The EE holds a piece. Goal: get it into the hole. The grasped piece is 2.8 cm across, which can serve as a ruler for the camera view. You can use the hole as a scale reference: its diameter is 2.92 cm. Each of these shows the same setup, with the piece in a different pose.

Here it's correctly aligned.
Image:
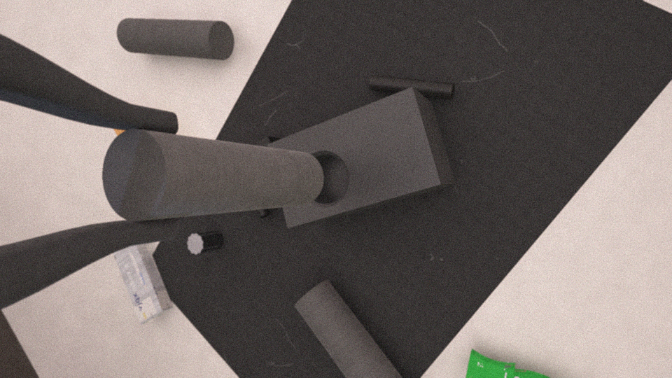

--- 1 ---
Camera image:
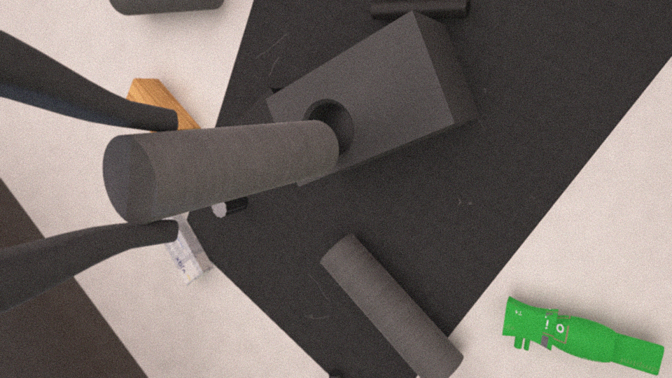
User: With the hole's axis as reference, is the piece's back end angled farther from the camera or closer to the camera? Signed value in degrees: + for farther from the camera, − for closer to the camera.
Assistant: 0

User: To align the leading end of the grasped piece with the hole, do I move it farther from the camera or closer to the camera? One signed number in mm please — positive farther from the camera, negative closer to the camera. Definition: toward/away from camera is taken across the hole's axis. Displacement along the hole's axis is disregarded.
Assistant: -1

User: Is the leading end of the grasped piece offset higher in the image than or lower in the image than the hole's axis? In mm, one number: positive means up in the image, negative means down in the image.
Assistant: -8
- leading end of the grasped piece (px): x=315, y=148
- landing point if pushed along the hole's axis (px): x=328, y=145

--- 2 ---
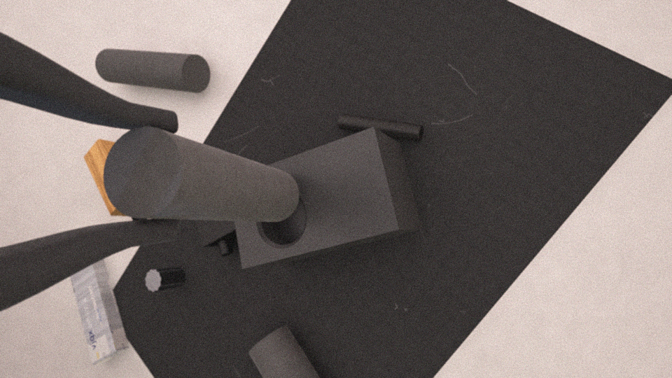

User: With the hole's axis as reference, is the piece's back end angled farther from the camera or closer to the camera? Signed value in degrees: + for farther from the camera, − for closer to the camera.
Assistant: -10

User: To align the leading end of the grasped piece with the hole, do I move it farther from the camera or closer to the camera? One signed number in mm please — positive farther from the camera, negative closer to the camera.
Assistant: 1

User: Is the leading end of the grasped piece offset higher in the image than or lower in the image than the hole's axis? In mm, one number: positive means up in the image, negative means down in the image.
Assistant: 12
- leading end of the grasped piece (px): x=274, y=195
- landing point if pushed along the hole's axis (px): x=283, y=196

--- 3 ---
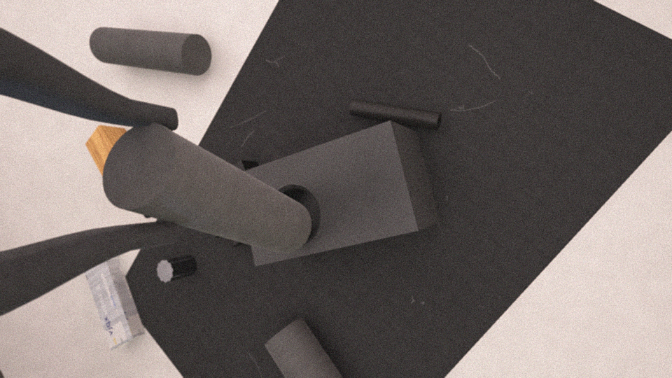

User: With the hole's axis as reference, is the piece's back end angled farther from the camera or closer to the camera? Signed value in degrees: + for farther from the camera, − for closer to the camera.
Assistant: -8

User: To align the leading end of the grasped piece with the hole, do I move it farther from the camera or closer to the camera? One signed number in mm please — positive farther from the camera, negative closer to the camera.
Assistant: -2

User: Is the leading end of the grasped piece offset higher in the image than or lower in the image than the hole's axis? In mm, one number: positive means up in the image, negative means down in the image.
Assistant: -5
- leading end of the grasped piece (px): x=286, y=226
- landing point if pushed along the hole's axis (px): x=292, y=225

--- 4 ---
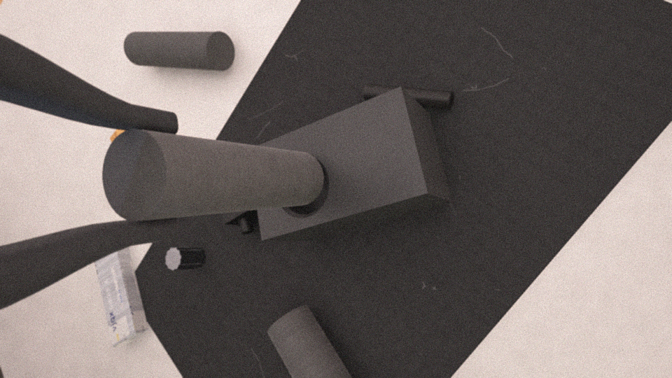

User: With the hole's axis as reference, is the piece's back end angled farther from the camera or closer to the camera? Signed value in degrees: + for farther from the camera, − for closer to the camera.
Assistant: -5

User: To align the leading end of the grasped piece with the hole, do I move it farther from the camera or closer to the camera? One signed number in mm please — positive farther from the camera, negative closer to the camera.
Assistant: -1

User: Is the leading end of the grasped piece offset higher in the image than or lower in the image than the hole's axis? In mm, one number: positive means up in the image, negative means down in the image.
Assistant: 4
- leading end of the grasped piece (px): x=299, y=178
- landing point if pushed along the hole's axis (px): x=302, y=179

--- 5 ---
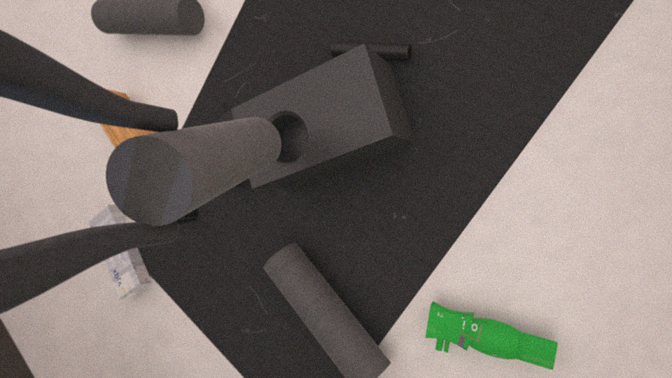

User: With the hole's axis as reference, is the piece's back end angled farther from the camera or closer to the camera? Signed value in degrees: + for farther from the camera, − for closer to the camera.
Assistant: -19

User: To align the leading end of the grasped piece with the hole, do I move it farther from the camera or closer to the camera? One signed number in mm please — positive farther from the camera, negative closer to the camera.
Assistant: 1

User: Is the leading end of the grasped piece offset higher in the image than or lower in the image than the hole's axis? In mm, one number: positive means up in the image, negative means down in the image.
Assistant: -5
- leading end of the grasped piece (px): x=255, y=143
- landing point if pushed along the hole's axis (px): x=284, y=147

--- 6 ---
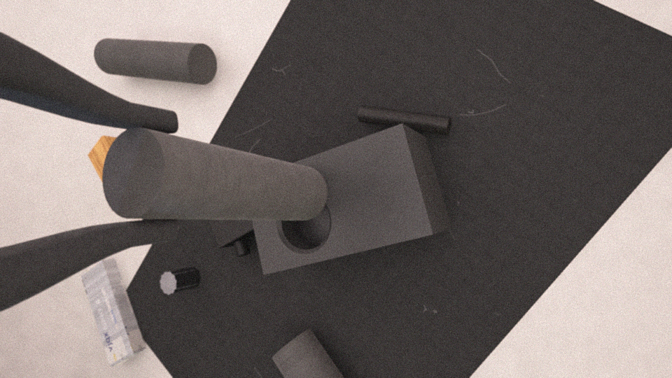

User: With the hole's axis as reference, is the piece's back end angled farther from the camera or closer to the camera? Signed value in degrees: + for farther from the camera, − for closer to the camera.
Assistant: 1

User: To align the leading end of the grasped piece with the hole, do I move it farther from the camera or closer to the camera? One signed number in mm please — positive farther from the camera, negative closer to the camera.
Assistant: 2

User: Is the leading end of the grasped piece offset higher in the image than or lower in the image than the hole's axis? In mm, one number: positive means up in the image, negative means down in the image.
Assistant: 15
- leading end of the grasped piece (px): x=303, y=193
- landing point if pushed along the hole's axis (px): x=304, y=193

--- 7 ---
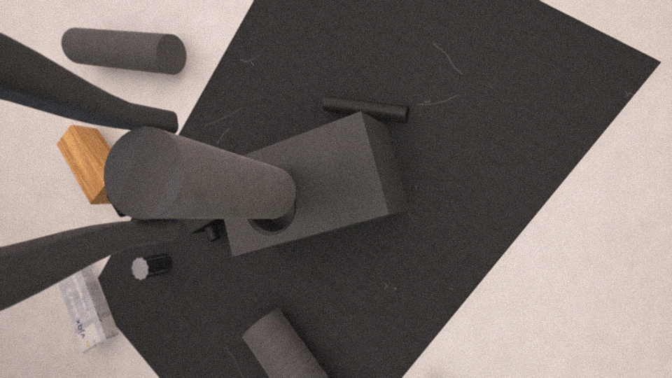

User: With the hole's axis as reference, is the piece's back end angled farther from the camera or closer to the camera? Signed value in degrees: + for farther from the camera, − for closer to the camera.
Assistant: -9

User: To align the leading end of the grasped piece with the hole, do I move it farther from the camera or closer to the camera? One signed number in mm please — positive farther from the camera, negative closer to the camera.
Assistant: 4

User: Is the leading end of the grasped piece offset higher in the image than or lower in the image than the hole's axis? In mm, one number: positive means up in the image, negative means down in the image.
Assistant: 7
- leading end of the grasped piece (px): x=271, y=192
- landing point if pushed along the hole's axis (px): x=275, y=192
